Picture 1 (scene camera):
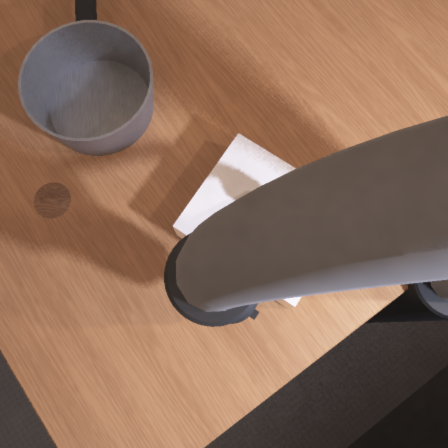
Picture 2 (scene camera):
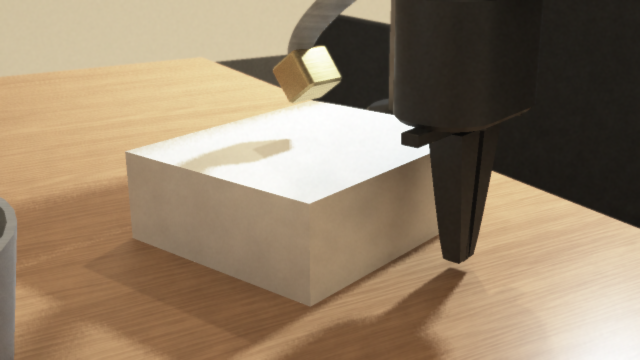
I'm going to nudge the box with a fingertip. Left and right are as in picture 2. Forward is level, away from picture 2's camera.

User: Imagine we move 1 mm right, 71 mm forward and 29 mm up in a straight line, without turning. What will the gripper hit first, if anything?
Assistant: The box
